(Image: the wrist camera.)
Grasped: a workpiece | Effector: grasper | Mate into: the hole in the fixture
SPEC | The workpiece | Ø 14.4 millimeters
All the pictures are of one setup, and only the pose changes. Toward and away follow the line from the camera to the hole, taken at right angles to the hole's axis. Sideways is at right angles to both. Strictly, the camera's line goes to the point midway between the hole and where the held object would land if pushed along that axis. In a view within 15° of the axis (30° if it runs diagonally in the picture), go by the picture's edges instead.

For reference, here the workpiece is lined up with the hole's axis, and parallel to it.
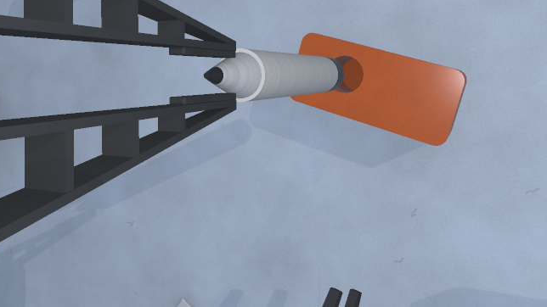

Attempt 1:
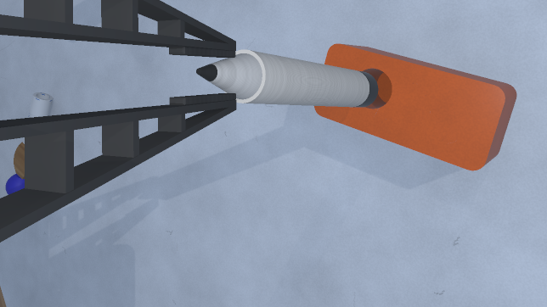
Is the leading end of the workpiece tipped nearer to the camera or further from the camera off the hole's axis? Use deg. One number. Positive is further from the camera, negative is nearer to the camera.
0.7
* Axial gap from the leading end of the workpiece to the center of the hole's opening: 17.4 mm

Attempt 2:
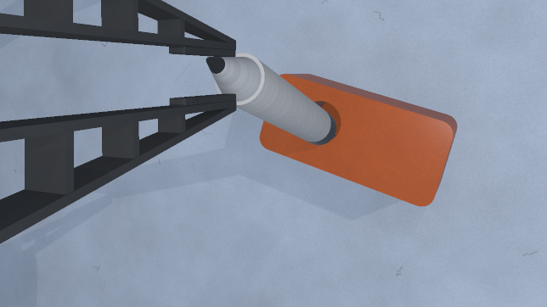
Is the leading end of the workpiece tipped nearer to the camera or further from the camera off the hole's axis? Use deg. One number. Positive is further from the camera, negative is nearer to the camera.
6.6
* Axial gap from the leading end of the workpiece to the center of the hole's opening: 2.9 mm

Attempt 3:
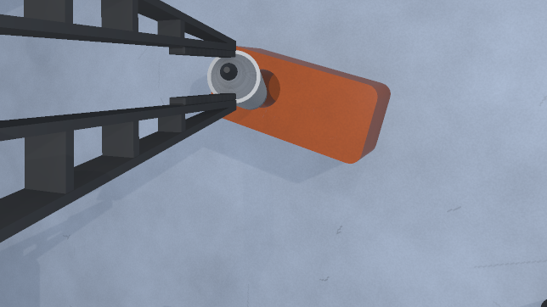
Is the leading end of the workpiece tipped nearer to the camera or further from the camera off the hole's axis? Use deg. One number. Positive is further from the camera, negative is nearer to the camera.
21.5
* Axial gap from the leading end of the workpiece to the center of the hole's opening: 11.5 mm

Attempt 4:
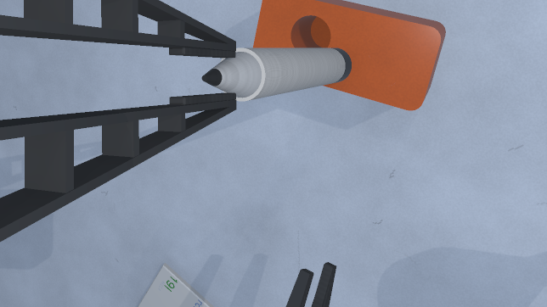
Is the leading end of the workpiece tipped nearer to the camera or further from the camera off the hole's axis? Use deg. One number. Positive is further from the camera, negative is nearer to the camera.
-0.2
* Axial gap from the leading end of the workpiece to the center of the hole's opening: 2.0 mm

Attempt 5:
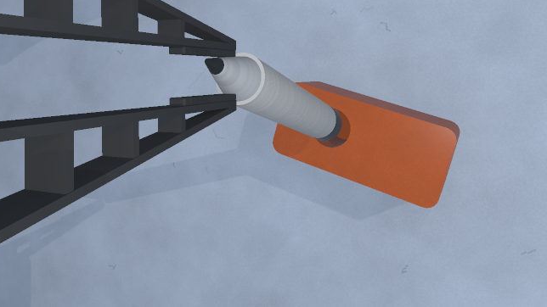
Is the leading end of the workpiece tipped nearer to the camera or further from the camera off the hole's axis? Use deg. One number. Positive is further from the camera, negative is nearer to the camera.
5.0
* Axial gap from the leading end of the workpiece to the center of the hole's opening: 16.8 mm

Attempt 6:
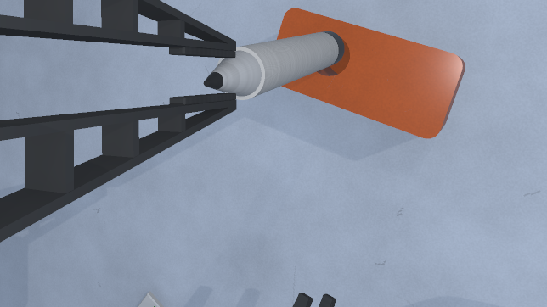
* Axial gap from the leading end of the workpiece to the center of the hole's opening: 2.0 mm

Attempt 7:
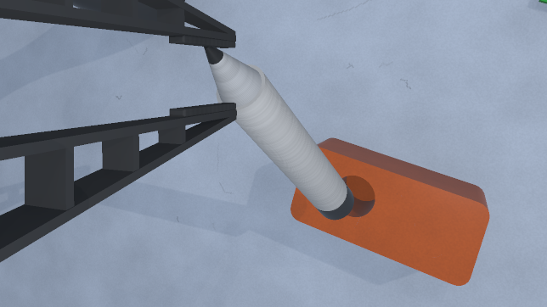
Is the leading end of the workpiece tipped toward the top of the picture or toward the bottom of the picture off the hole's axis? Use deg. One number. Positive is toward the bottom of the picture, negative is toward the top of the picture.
32.9
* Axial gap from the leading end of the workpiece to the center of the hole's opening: 22.0 mm
